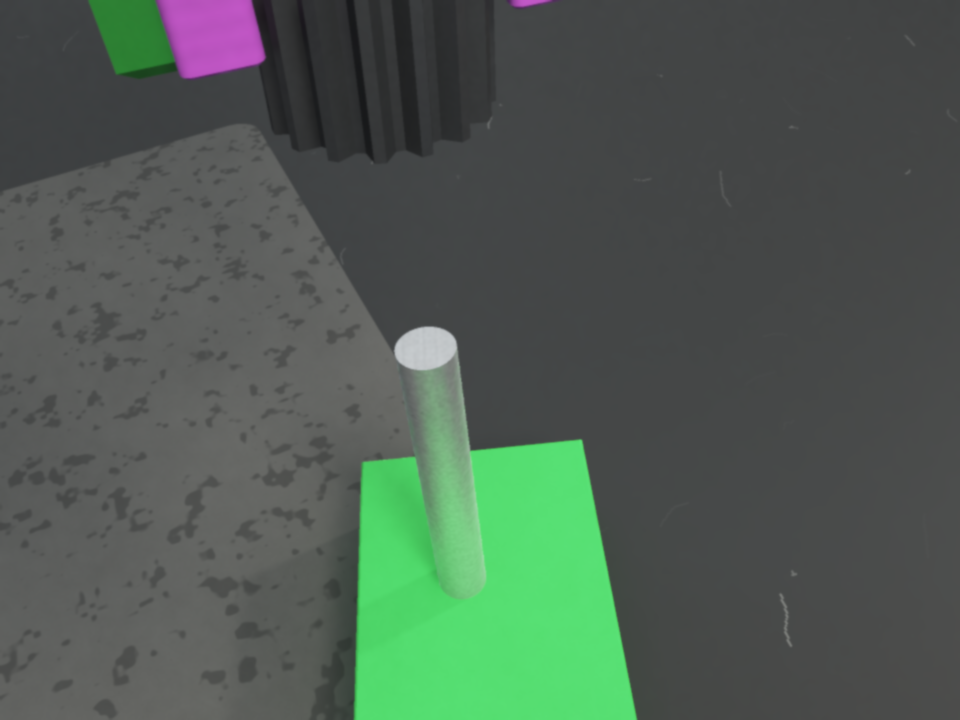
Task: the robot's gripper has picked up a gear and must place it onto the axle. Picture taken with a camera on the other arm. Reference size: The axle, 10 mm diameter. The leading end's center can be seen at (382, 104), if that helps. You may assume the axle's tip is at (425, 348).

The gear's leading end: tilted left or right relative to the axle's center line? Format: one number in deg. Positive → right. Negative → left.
-3
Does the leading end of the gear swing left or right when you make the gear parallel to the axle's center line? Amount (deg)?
right, 3 deg
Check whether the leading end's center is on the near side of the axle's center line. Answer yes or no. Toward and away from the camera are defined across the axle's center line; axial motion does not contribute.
yes
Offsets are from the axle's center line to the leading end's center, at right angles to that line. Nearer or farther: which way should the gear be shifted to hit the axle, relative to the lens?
Farther
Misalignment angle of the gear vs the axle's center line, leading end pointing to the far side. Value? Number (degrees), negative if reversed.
-1
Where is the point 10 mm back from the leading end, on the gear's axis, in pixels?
(374, 27)
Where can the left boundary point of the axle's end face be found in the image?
(394, 352)
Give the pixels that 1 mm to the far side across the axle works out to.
4.3
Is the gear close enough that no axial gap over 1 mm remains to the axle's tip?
no
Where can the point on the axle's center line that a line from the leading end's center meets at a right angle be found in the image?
(385, 100)
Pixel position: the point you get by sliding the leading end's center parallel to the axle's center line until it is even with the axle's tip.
(423, 353)
